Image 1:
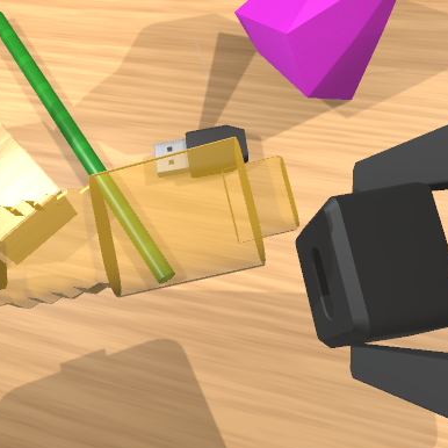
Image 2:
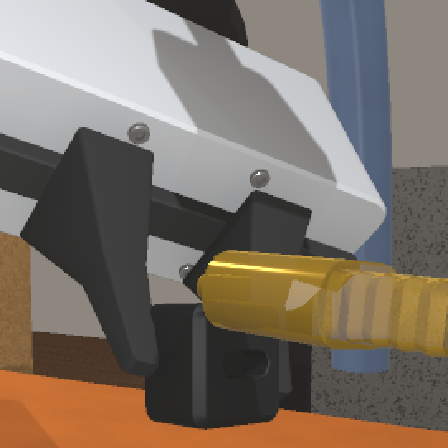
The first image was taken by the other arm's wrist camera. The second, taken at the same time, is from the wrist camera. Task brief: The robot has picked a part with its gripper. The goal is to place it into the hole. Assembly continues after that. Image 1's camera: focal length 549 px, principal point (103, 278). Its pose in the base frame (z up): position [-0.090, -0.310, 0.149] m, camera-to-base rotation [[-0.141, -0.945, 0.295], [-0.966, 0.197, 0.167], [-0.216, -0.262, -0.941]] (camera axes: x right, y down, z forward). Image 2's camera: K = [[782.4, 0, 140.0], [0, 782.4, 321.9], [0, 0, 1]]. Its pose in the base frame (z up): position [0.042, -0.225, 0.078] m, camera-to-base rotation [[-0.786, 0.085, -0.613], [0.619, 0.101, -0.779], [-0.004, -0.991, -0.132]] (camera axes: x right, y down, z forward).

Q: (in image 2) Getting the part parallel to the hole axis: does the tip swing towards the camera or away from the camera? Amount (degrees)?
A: 1.6° away
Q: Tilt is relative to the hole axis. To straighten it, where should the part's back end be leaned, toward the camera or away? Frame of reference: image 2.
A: It should be leaned toward the camera.
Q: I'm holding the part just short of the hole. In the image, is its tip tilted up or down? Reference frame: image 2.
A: Up
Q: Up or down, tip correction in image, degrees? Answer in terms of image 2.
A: Down 7.1°
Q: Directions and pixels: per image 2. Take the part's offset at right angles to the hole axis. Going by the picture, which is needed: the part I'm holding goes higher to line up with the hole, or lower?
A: lower
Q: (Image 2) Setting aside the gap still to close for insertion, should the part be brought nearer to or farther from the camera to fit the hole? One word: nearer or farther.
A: farther
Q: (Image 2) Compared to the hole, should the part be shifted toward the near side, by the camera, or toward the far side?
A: Toward the far side, 13.2 mm.
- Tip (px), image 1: (289, 191)
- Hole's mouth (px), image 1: (321, 283)
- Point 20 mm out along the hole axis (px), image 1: (209, 302)
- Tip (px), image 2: (220, 287)
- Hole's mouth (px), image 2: (246, 364)
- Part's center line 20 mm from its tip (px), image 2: (308, 298)
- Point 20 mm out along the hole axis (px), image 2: (328, 369)
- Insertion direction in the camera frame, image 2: [-0.62, 0.00, 0.79]
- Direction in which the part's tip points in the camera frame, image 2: [-0.63, -0.13, 0.77]
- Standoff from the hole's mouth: 6.0 mm
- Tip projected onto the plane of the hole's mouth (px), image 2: (197, 288)
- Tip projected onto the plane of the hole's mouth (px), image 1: (328, 184)
